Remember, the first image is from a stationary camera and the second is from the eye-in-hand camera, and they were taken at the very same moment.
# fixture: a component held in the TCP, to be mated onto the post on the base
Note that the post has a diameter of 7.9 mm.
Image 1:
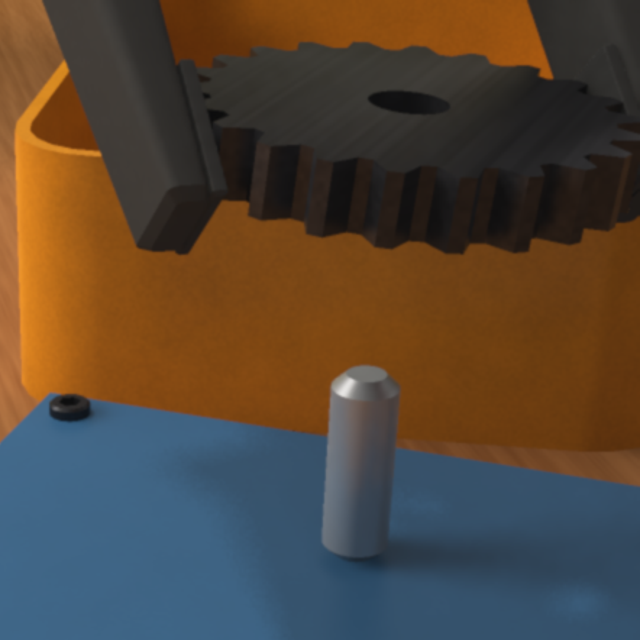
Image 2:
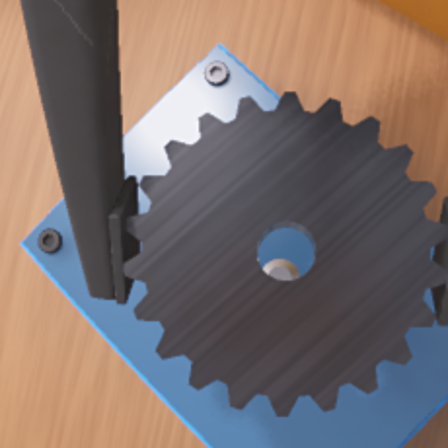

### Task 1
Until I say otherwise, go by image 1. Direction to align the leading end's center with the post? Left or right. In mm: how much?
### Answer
Left, 2 mm

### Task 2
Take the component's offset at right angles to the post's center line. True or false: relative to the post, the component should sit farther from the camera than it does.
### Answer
False

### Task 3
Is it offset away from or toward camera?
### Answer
Away

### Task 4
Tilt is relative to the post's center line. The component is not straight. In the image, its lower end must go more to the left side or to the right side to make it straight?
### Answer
right

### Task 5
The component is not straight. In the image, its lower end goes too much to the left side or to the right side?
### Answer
left

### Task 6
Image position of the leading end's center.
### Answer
[397, 172]

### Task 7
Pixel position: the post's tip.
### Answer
[366, 373]

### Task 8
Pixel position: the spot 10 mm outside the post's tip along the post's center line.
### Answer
[372, 293]

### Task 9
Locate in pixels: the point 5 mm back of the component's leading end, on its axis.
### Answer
[404, 128]

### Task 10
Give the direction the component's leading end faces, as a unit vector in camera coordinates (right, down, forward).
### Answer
[-0.04, 0.87, 0.49]

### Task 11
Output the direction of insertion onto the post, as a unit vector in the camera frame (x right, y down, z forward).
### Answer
[0.05, 0.88, 0.48]

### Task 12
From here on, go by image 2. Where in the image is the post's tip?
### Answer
[279, 278]

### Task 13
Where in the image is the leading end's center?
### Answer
[286, 255]

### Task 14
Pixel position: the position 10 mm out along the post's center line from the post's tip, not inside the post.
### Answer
[274, 273]

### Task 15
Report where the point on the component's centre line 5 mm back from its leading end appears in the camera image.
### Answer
[286, 252]

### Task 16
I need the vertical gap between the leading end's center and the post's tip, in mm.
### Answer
23 mm

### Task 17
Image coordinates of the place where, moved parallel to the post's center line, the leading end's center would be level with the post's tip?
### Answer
[294, 271]

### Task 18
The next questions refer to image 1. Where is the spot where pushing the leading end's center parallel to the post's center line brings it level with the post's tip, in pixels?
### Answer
[382, 365]
